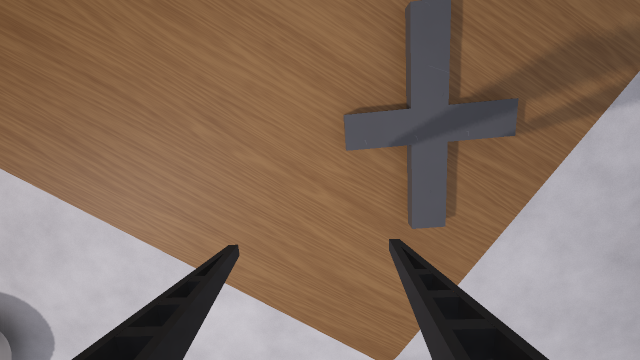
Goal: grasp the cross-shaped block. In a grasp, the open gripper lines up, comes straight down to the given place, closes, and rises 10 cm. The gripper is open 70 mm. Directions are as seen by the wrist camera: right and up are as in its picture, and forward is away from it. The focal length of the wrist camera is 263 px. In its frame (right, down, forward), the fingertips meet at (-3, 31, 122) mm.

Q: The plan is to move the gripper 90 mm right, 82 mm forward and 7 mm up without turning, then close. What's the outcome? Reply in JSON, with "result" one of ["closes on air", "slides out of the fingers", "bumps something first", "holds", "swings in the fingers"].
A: {"result": "closes on air"}

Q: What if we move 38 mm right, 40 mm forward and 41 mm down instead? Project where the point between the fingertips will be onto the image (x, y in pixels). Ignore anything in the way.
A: (376, 297)

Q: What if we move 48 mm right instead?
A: (415, 247)
